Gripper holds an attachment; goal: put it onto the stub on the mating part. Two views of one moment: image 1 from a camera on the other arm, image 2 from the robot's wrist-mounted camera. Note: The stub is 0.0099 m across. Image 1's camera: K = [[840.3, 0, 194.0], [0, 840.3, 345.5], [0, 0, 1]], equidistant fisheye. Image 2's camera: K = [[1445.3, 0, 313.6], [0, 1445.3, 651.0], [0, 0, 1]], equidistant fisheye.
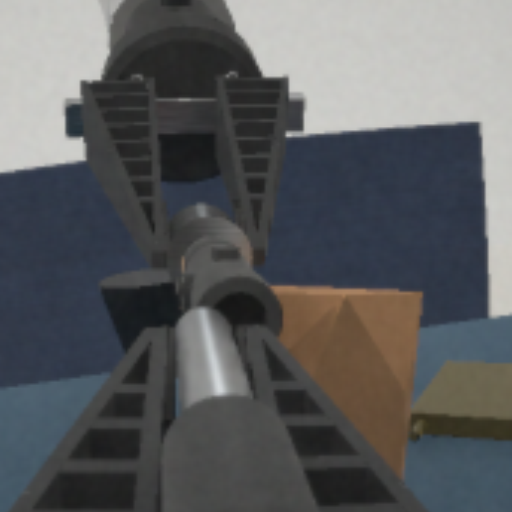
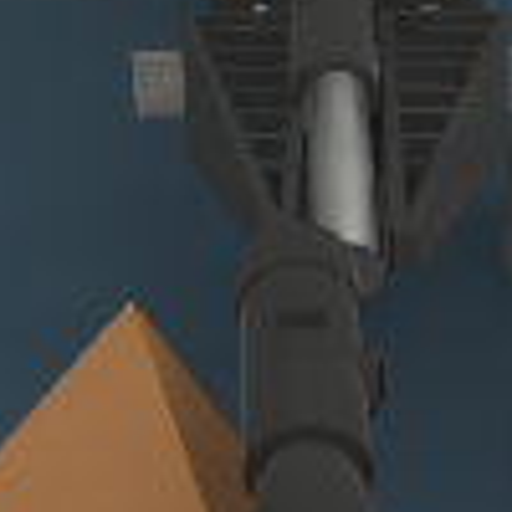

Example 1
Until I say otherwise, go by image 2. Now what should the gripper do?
Shift the attachment 0.007 m right and 0.002 m away from the camera. Then push it straight on.

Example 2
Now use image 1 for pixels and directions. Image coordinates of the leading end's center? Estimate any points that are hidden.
(239, 320)

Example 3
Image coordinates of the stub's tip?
(202, 335)

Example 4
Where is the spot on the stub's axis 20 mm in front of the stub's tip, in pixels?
(197, 308)

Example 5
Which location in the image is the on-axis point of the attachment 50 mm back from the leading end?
(214, 268)

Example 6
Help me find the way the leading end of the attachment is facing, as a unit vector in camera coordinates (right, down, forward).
[0.07, 0.27, -0.96]

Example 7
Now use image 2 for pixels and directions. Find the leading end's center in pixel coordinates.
(297, 271)

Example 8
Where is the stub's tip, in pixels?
(346, 272)

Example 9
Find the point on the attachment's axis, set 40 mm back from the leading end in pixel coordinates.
(308, 471)

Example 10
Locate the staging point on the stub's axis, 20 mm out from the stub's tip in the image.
(351, 362)

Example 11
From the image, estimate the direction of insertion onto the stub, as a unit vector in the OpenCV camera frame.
[-0.02, -0.75, 0.66]

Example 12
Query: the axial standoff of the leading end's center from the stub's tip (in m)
0.002 m

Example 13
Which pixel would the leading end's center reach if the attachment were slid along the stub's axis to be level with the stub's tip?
(296, 262)

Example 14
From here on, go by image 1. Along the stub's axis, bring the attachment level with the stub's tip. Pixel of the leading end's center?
(240, 323)

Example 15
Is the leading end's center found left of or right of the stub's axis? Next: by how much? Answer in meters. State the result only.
right, 0.007 m

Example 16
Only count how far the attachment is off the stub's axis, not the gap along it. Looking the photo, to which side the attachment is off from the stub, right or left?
Right
